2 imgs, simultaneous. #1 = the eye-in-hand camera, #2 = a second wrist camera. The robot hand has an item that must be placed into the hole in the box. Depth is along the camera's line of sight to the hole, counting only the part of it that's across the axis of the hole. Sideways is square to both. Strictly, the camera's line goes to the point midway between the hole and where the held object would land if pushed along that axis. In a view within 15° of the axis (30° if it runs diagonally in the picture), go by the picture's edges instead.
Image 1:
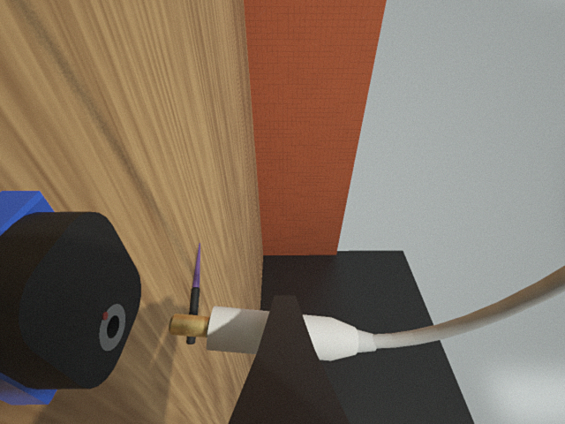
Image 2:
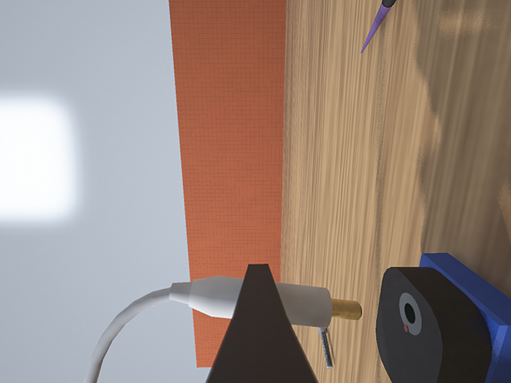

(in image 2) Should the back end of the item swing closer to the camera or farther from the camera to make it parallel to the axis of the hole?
farther

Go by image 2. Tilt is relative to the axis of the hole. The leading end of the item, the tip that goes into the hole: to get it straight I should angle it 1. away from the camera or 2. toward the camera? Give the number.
2

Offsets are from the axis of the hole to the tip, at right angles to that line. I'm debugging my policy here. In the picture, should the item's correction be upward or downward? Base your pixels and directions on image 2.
Downward

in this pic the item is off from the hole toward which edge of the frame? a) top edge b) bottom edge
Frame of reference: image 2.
a

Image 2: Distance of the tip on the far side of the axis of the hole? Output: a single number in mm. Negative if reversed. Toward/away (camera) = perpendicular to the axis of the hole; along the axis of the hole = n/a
0.5

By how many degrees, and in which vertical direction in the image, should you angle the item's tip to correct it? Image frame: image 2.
6° up

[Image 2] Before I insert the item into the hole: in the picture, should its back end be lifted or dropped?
Dropped
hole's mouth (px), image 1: (113, 326)
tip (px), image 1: (170, 323)
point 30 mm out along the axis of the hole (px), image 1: (222, 326)
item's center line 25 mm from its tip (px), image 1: (260, 332)
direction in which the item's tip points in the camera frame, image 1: [-0.99, -0.13, -0.08]
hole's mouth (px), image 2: (409, 313)
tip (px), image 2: (359, 310)
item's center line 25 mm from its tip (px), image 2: (280, 302)
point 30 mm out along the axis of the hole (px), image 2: (313, 313)
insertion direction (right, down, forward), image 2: [1.00, 0.00, 0.00]
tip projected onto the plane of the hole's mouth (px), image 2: (408, 310)
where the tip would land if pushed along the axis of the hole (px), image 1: (114, 324)
